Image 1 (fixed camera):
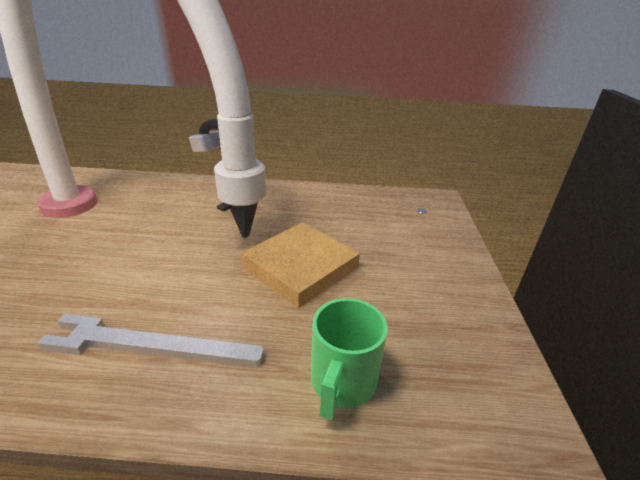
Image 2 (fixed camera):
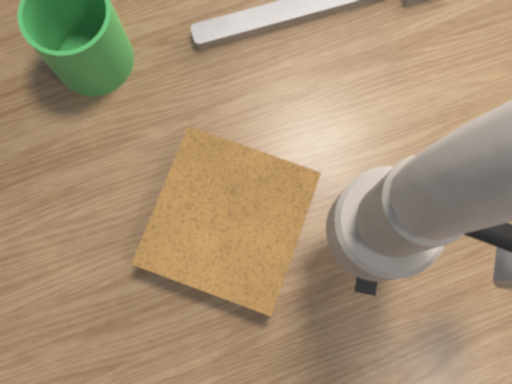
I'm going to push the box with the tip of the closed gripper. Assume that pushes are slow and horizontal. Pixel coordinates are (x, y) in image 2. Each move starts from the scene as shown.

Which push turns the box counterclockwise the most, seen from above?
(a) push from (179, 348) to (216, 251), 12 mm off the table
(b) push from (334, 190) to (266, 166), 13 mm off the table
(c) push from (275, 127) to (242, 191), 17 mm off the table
(b)

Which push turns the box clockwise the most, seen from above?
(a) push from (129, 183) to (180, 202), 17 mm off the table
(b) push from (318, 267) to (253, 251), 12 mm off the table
(b)

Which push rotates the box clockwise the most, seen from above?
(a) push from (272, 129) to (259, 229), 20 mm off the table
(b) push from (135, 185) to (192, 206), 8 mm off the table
(a)

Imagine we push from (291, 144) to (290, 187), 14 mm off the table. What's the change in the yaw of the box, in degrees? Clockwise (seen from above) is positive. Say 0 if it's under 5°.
13

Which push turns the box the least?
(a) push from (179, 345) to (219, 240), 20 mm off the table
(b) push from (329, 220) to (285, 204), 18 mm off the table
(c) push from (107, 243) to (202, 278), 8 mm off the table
(a)

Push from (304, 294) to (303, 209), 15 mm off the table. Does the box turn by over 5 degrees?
Yes.

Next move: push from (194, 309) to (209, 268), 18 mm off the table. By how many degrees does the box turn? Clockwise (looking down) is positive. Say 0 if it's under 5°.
0

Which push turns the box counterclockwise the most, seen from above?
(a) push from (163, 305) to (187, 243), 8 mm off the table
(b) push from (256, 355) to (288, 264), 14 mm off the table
(b)
